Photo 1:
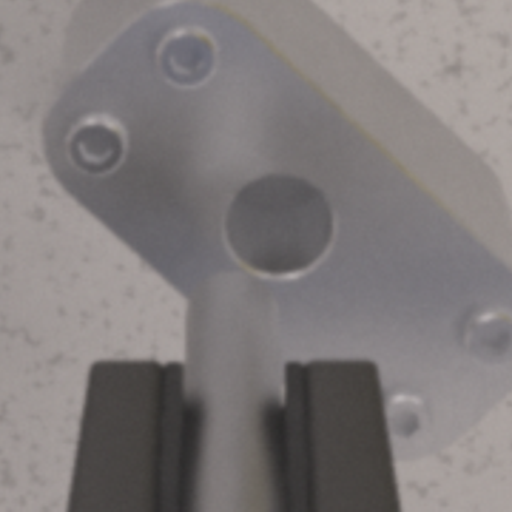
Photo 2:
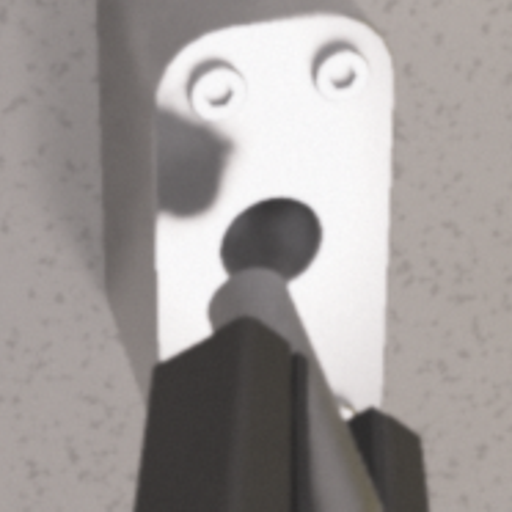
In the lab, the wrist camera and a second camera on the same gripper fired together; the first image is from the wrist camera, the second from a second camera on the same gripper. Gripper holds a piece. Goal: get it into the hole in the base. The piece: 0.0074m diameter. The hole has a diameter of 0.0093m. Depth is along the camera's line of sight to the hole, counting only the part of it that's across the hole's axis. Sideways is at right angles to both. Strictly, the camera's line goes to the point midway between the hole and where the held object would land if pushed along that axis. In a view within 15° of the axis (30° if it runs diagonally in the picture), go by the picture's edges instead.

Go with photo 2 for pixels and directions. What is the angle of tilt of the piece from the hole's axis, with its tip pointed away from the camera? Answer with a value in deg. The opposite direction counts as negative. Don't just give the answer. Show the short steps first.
If it were straight, the piece would be seen about 39° from end-on
It's seen about 41° from end-on
Its tail end leans 41 - 39 = 2° farther from the camera, so its tip points closer to the camera
Answer: -2

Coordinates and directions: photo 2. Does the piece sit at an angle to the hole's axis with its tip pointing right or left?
right

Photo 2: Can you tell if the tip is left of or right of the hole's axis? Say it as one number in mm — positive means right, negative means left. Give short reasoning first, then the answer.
Tip at (248, 305), hole at (271, 243)
Gap along the axis ≈ 9.4 mm
Pushed straight in, it lands at (218, 243)
Its miss has a component of 46.8 px left
Scale that way ≈ 11.47 px/mm
Offset = 46.8 / 11.47 = 4.1 mm
Answer: -4.1

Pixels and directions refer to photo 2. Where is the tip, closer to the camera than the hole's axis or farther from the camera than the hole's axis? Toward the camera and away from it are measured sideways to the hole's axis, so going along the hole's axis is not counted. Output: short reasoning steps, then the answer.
Photo 2: tip at (248, 305), hole at (271, 243)
Photo 1: tip at (231, 311), hole at (279, 226)
Let g be the gap along the axis, d the offset away from photo 2's camera, and s the offset to the right in photo 2
s ≈ -4.1 mm
In photo 2 it looks 3.5 mm out along the axis: 0.61 g + 0.8 d + 0.02 s = 3.5
In photo 1 it looks -4.2 mm across the axis (right is positive): 0.91 d + 0.42 s = -4.2
Solving: g = 9.4 mm, d = -2.7 mm
Answer: closer
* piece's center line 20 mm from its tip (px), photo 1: (233, 471)
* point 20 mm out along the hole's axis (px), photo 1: (285, 348)
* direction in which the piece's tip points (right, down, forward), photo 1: [-0.01, -0.29, 0.96]
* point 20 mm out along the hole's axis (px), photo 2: (345, 383)
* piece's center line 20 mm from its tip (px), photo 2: (314, 479)
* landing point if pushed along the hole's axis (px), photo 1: (231, 256)
